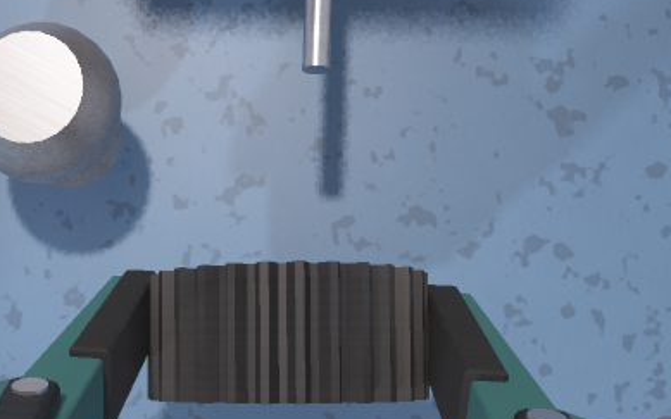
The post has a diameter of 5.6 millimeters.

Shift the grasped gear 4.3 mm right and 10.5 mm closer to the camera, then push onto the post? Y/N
No. That move goes the wrong way. Swing the grasped gear's tail end 3 deg left, pivoting on its leading end. Move the grasped gear 4.3 mm right and 10.5 mm farther from the camera. Then guide it straight on.

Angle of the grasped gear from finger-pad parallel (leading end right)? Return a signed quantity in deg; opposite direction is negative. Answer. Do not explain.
-4
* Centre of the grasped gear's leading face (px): (285, 277)
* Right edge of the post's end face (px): (330, 70)
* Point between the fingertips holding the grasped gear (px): (287, 312)
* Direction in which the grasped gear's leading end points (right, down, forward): [0.00, -1.00, 0.05]
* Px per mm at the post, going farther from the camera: 1.7

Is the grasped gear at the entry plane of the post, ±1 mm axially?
No
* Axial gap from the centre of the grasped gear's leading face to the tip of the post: 42.9 mm
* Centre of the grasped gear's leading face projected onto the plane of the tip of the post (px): (294, 50)
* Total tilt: 3 deg
